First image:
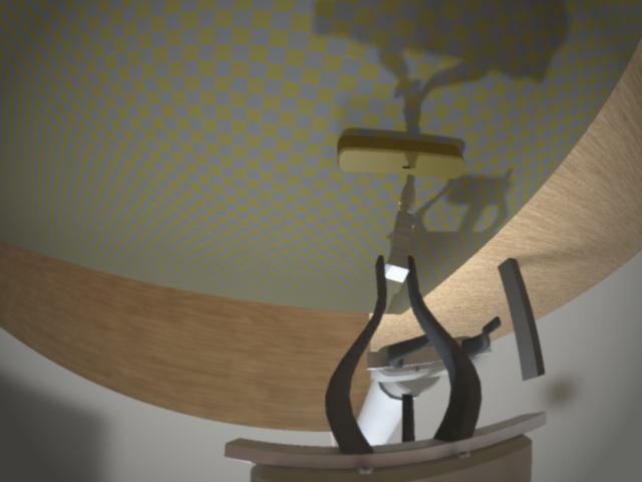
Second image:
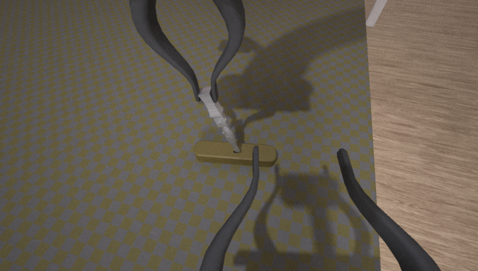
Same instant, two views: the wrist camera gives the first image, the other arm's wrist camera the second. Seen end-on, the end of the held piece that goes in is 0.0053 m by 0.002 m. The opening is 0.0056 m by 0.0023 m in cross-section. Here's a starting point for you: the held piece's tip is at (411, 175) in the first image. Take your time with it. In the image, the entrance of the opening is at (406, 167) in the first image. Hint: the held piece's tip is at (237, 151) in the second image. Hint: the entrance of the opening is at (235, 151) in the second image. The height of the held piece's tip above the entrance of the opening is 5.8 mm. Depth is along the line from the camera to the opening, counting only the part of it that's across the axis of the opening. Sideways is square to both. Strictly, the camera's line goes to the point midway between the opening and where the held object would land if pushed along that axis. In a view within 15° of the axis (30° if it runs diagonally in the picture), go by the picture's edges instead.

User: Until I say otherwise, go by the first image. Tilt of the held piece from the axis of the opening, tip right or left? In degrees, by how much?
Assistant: 13° right
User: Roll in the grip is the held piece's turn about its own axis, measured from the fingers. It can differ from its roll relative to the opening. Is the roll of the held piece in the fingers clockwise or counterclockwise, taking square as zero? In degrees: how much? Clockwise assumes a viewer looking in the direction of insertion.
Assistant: Can't tell exactly from this view: somewhere between 21° clockwise and 18° counterclockwise. I'd look again from closer, or from another side.
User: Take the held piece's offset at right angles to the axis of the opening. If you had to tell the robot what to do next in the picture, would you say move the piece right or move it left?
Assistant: I'd say move it left.
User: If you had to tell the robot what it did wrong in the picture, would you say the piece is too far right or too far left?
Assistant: I'd say it's too far right.
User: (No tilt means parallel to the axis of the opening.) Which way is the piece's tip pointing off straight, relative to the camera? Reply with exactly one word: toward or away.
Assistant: away
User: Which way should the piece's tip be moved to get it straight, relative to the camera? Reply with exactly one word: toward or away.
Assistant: toward
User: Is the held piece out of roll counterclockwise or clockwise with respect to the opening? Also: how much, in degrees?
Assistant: Can't tell exactly from this view: somewhere between 8° clockwise and 31° counterclockwise. I'd look again from closer, or from another side.
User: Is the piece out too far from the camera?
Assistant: Yes
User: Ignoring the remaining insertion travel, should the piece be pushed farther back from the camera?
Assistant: No.
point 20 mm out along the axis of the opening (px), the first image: (412, 187)
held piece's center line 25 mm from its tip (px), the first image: (408, 197)
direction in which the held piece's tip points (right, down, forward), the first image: [0.34, -0.70, 0.63]
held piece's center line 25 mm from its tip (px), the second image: (229, 136)
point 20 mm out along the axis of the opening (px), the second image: (235, 142)
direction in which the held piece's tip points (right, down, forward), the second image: [0.31, 0.63, 0.71]
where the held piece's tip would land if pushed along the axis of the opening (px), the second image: (238, 154)
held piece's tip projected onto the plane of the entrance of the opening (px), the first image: (409, 170)
